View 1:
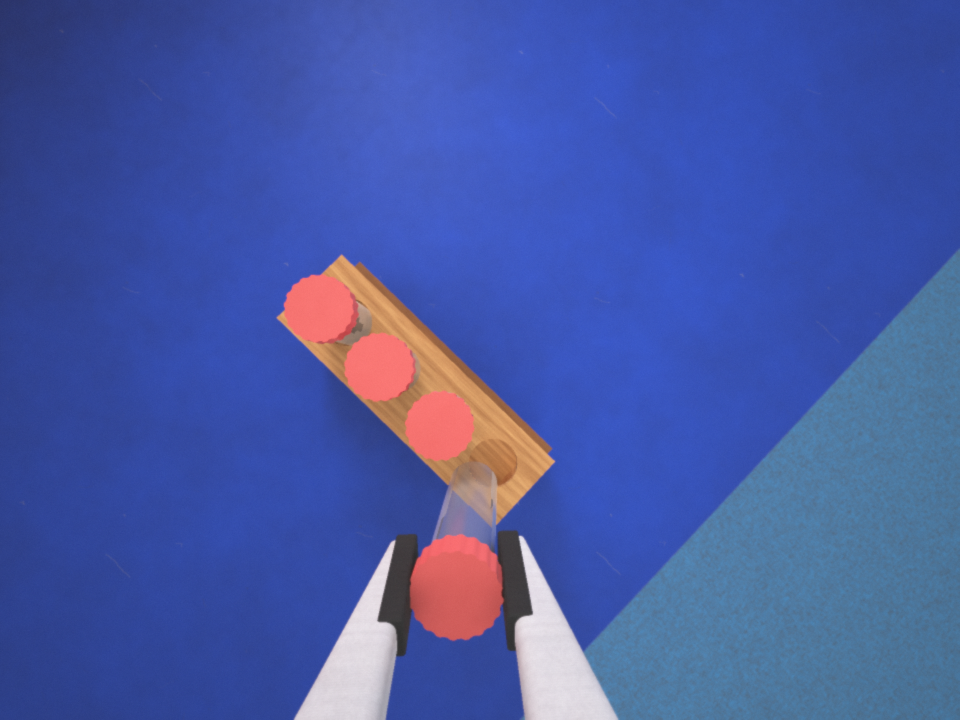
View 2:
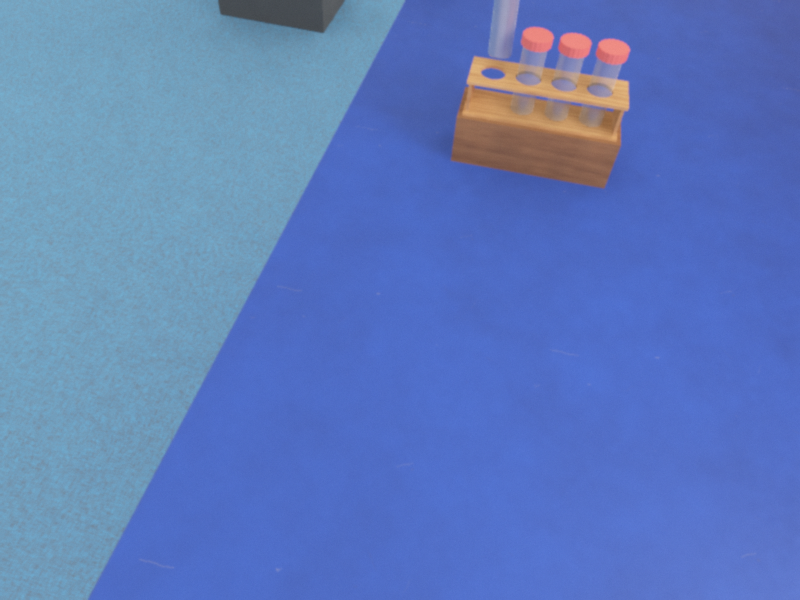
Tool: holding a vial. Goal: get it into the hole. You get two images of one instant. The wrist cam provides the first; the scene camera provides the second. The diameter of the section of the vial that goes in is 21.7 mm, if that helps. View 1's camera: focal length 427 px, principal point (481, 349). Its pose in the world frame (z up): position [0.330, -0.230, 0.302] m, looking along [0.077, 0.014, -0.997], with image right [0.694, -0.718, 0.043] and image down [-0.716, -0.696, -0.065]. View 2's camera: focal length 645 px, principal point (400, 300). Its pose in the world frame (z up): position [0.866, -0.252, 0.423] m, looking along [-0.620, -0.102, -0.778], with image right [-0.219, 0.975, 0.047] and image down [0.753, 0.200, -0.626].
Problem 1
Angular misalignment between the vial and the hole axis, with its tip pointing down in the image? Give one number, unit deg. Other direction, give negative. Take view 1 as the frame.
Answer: -10
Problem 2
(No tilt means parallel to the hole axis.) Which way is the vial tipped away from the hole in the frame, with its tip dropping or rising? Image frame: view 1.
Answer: rising
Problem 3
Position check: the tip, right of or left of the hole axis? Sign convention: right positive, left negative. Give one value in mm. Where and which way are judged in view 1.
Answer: -10
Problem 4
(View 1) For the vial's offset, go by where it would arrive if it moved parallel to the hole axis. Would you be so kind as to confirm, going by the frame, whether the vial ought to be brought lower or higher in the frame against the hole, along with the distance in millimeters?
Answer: Higher, 7 mm
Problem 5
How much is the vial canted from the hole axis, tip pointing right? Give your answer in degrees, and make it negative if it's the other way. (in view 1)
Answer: +5
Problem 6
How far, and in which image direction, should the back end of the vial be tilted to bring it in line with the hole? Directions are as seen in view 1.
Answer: 5° to the right
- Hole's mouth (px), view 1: (493, 463)
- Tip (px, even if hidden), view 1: (473, 483)
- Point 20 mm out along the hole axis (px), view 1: (496, 472)
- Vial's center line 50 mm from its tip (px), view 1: (463, 543)
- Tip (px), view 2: (499, 54)
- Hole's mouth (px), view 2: (493, 72)
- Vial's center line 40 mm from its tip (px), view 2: (505, 9)
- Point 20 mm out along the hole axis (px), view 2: (496, 52)
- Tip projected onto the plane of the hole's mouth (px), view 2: (497, 66)
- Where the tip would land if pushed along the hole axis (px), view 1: (473, 477)
